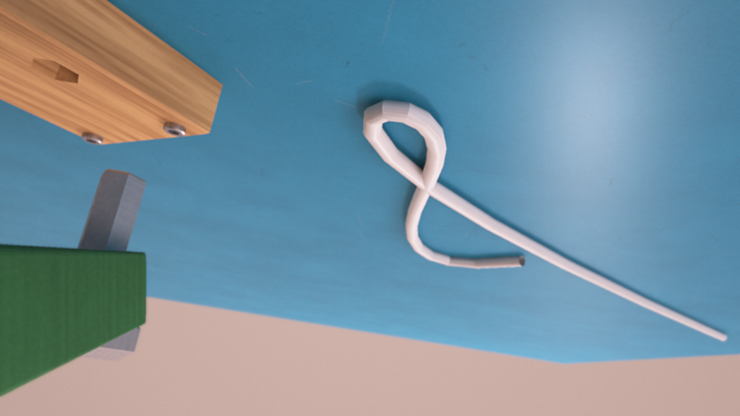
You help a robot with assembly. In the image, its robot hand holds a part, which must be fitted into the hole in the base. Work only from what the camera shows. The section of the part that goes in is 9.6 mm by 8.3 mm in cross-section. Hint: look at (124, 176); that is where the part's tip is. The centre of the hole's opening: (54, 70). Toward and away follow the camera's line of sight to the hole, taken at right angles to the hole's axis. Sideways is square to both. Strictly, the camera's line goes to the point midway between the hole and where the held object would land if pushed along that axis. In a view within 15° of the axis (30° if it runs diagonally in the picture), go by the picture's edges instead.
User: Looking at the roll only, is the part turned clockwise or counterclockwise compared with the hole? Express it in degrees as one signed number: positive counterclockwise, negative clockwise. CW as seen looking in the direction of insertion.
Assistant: -4.7

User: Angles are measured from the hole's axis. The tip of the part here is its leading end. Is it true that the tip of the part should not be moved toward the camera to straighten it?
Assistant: No

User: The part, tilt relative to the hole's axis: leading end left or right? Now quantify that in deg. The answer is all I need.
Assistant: 0.1° right

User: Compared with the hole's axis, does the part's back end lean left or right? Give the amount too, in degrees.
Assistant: 0.1° left

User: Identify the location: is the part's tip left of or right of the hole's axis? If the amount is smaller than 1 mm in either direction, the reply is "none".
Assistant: right

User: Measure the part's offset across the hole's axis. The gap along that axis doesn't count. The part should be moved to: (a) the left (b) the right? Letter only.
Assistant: a

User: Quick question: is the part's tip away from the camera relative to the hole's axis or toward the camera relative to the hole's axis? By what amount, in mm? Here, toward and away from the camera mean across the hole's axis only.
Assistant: 3 mm away

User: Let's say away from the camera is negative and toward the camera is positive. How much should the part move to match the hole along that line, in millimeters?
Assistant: +3 mm

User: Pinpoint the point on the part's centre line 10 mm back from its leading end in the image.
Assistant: (110, 220)

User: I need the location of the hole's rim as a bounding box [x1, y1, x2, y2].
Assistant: [29, 57, 78, 83]

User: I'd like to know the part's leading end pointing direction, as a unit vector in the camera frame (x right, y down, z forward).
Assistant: [0.14, -0.94, 0.31]

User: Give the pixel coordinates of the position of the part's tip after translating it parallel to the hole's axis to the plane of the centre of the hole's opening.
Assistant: (145, 110)
